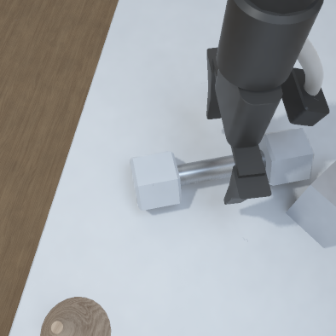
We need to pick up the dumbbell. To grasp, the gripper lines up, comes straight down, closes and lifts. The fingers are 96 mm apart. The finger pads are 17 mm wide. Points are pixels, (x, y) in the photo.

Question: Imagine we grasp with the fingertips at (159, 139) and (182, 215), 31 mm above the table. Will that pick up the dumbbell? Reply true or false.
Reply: false
